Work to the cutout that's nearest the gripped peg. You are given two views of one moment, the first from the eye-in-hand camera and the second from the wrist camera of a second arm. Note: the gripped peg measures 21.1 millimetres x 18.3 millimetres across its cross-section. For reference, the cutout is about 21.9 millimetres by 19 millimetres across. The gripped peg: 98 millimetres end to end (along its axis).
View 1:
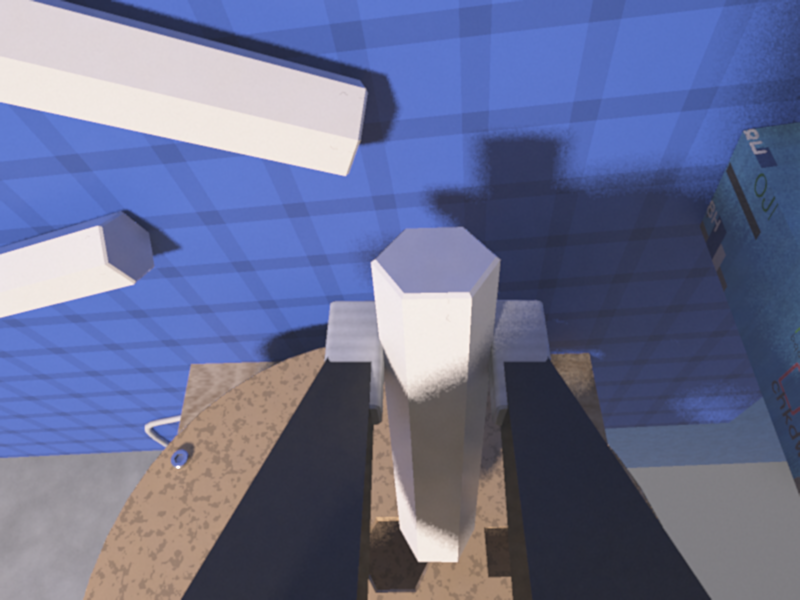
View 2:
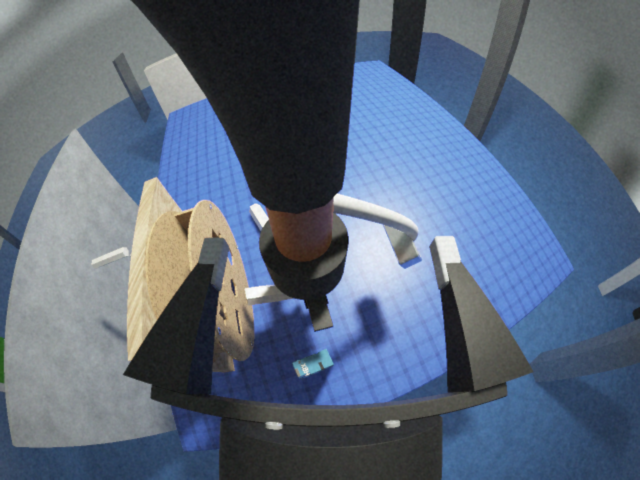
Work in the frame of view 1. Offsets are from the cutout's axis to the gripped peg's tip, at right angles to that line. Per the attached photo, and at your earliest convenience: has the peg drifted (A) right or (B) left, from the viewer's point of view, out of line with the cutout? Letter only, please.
A
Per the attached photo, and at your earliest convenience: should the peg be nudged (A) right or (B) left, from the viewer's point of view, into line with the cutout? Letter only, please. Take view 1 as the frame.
B
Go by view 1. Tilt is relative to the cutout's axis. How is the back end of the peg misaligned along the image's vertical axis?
Tilted up
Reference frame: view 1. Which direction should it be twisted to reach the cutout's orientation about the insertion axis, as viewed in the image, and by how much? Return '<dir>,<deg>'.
counterclockwise,2
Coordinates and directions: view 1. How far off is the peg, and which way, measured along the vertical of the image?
5 mm toward the top
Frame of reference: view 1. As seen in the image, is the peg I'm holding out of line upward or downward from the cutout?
upward
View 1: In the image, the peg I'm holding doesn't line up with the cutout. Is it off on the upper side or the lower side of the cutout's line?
upper
